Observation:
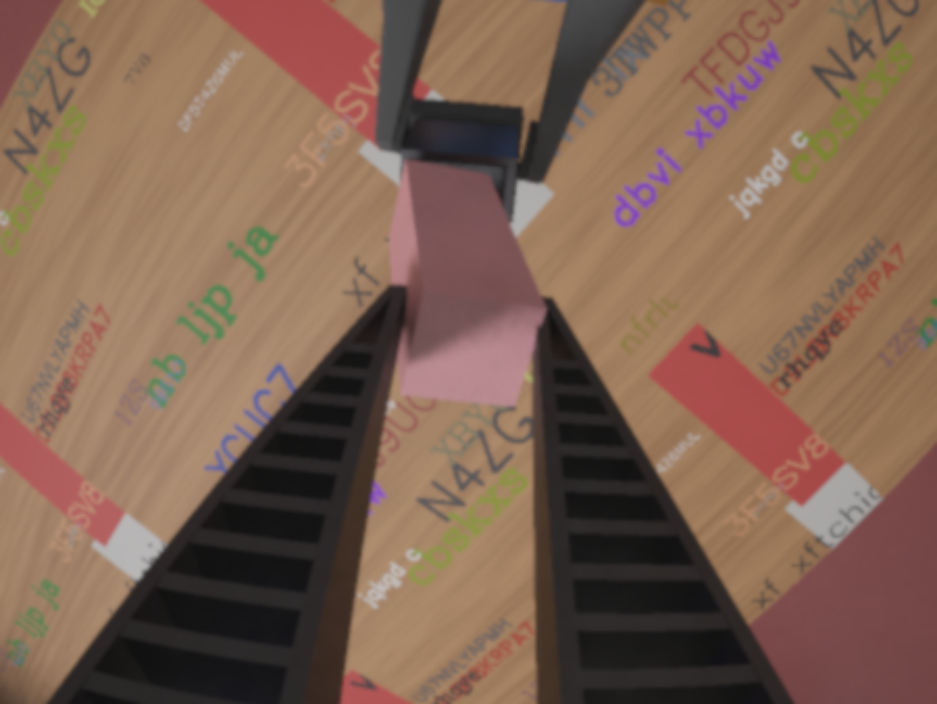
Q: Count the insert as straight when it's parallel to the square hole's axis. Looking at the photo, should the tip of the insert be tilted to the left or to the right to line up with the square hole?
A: To the right.
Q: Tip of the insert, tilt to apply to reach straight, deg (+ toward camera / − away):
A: 4.6°
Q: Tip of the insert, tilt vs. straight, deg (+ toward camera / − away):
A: -4.6°
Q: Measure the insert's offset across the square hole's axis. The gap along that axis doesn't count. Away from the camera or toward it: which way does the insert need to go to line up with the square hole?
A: away
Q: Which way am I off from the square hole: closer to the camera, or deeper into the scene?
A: Closer to the camera.
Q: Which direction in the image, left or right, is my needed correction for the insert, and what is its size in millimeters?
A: Right, 4.0 mm
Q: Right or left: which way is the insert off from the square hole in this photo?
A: It's off to the left.
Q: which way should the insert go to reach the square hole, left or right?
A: right
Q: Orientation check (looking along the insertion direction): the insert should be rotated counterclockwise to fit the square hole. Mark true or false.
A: True
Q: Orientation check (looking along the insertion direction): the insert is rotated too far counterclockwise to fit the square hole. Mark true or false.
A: False
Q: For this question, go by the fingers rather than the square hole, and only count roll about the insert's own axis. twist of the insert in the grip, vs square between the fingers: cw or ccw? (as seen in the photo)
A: cw
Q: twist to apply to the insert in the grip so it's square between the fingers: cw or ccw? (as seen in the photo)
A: ccw
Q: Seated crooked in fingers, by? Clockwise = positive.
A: +9.8°
